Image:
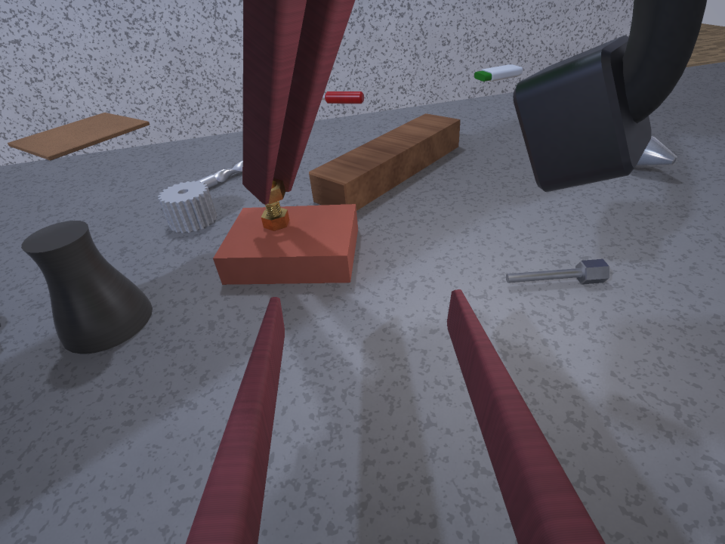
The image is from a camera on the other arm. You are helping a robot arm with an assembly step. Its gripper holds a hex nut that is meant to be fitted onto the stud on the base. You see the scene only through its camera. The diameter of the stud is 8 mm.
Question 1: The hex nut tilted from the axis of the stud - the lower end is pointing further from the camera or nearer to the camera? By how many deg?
further, 4°

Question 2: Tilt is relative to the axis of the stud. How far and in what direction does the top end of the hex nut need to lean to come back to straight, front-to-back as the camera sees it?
4° away from the camera

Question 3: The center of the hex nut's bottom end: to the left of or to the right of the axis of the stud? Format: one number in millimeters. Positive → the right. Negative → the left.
+1

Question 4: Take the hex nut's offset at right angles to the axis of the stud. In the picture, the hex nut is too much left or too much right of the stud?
Too much right

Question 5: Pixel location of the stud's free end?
(271, 201)

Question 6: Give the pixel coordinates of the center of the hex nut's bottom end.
(272, 196)

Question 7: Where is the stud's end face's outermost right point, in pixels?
(278, 200)

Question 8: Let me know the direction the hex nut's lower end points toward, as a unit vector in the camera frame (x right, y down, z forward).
[0.14, 0.73, 0.67]

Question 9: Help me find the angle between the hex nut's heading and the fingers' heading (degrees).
29°

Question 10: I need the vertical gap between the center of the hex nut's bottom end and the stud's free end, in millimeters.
3 mm

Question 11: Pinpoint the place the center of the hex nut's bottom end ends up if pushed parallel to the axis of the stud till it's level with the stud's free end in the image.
(273, 201)

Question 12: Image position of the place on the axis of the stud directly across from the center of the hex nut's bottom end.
(270, 196)
